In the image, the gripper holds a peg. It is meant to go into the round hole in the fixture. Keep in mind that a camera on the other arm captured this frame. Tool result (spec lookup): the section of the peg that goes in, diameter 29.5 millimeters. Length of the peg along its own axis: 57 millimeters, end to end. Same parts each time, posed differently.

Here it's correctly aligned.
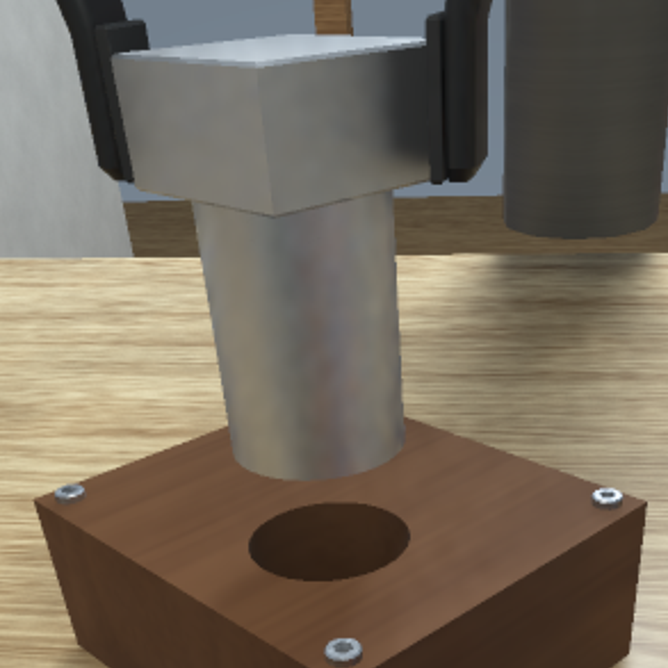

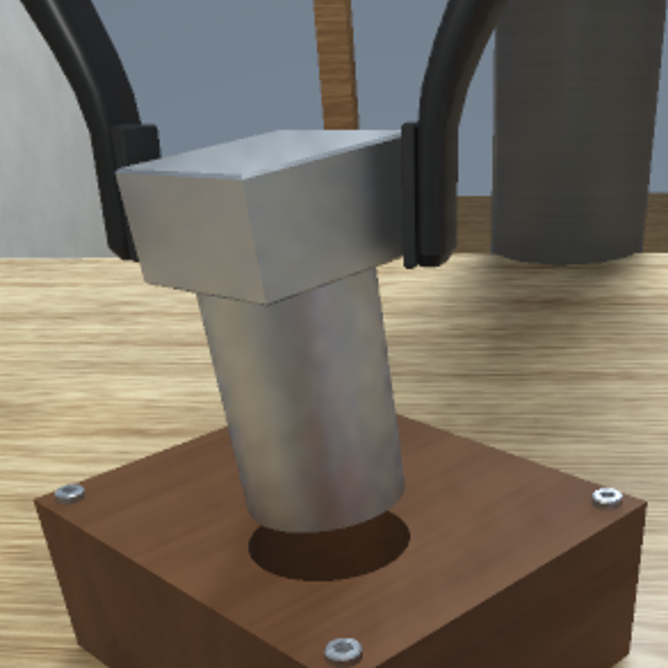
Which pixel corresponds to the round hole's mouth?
[329, 539]
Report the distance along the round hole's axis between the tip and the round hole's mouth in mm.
5.5 mm
